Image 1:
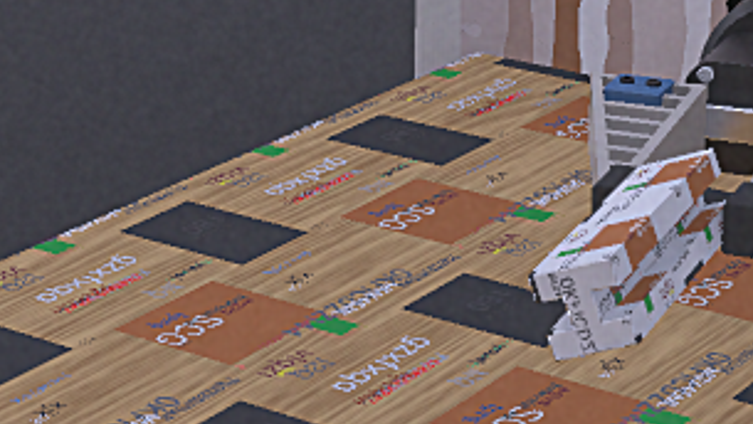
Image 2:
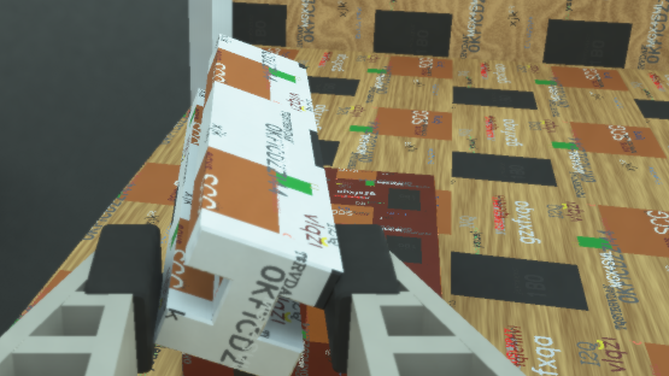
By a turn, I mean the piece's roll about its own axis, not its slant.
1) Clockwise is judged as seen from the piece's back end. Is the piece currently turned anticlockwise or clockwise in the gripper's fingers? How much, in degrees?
clockwise, 21°
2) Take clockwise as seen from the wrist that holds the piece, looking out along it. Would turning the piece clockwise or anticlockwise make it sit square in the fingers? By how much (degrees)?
anticlockwise, 21°
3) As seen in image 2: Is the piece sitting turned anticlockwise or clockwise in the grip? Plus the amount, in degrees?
clockwise, 21°
